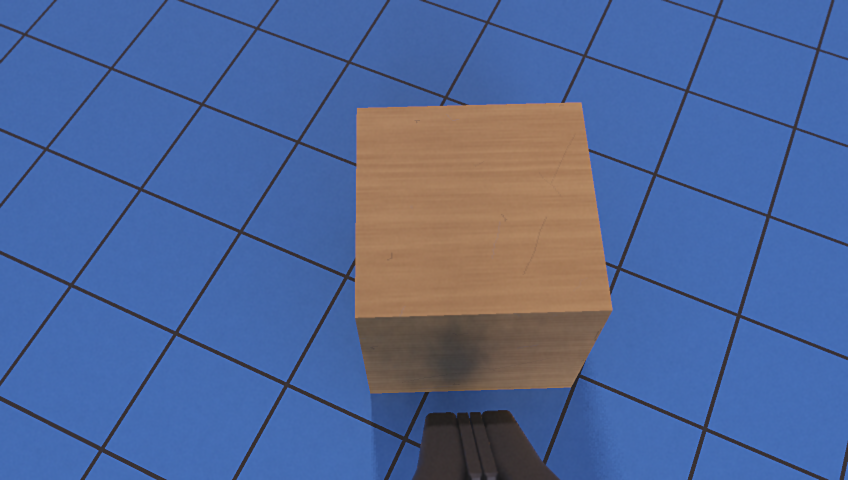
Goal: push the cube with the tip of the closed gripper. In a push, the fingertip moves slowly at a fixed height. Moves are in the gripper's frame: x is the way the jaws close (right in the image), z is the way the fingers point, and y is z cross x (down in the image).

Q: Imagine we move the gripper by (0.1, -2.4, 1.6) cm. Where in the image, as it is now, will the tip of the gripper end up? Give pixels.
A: (466, 319)

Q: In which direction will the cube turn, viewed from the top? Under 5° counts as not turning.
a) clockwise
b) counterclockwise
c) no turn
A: c
